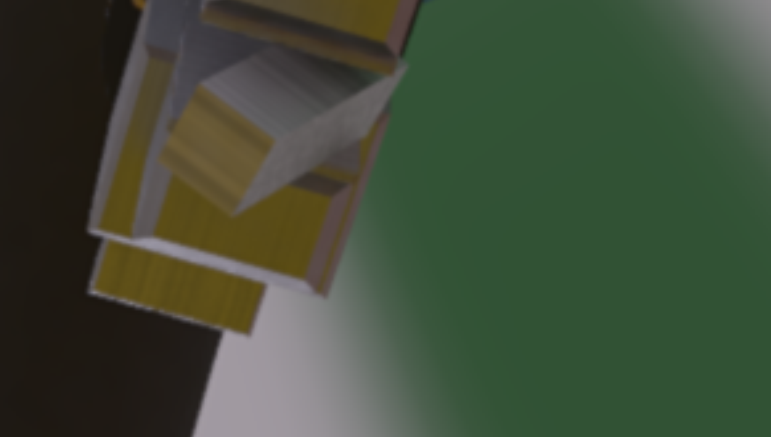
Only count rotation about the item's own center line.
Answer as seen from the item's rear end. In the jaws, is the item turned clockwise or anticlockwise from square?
anticlockwise
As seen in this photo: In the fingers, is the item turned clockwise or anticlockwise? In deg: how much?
clockwise, 11°
